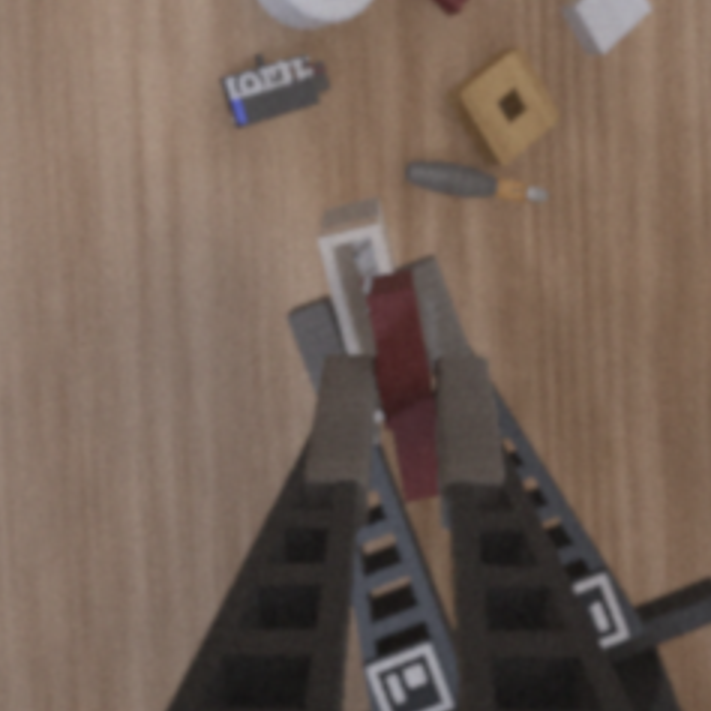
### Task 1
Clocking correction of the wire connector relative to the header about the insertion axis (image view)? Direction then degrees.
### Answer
CCW 3 deg
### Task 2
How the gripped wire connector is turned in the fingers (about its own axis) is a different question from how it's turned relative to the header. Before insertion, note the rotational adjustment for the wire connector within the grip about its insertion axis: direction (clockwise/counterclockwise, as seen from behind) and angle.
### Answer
Clockwise, 11°
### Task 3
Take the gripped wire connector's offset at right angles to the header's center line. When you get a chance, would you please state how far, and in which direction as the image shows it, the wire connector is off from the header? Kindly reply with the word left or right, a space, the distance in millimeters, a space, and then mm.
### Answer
right 7 mm
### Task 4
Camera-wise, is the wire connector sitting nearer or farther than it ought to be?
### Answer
farther
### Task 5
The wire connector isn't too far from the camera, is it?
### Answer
Yes, it is.
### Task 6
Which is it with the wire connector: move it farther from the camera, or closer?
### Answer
Move it closer to the camera, 4 mm.
